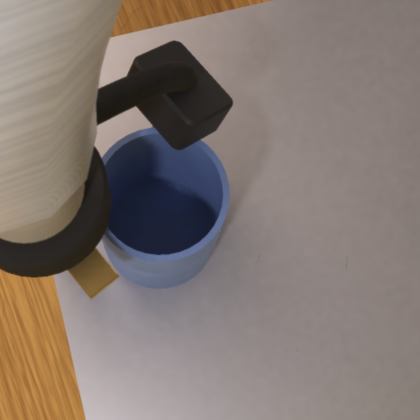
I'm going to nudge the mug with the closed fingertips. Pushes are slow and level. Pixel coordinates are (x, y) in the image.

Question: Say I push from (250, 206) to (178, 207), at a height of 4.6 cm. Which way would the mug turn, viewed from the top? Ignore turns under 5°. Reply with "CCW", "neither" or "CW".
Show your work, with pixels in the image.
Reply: In the image, it goes mostly left.
The center of mass is at (160, 206).
The push's line passes through the center of mass.
Pushing left, through the center of mass, slides it with almost no turn.
Answer: neither
